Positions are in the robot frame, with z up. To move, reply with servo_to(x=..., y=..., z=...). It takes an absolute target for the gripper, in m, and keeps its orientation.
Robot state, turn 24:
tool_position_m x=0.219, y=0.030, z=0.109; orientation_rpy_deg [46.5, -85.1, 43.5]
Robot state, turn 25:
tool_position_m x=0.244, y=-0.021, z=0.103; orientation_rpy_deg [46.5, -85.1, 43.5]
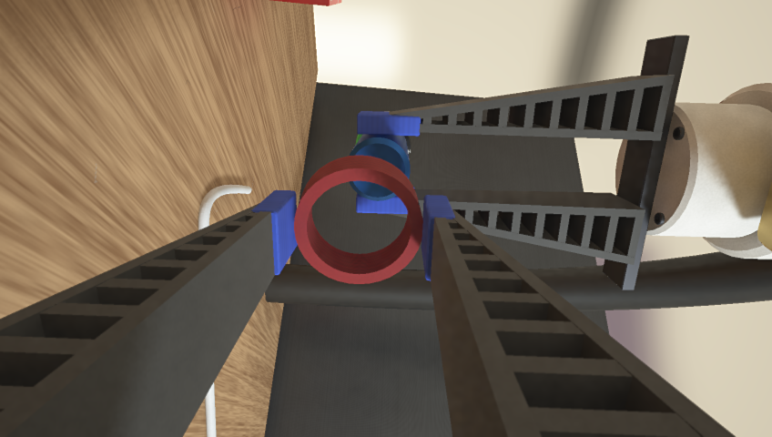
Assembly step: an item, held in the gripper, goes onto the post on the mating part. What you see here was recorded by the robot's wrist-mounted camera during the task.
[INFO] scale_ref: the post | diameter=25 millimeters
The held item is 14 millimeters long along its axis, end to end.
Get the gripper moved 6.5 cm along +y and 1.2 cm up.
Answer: servo_to(x=0.244, y=0.044, z=0.115)
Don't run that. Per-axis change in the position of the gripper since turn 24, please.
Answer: x=0.025, y=-0.051, z=-0.006
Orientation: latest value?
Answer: [46.5, -85.1, 43.5]
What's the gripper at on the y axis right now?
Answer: -0.021
